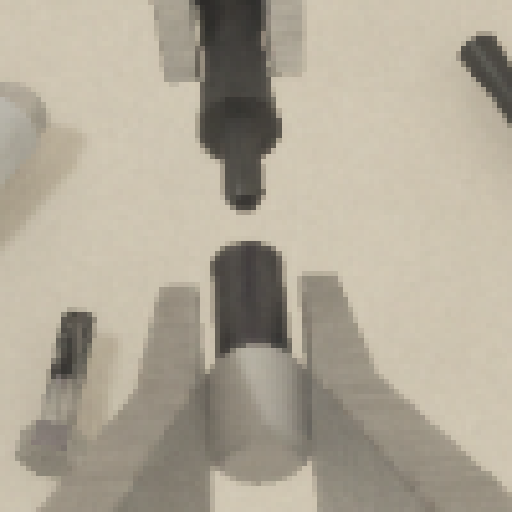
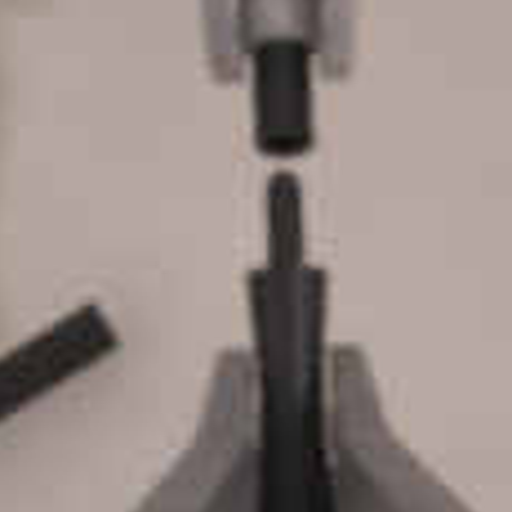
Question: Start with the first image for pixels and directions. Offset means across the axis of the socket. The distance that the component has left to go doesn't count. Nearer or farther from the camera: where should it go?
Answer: farther

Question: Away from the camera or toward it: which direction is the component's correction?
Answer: Away from the camera.

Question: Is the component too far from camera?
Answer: No

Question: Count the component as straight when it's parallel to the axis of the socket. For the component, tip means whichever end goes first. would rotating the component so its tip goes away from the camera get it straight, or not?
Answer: yes

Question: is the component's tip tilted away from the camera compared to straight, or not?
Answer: no

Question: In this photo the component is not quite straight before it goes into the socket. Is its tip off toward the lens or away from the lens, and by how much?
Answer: Toward the lens, 7°
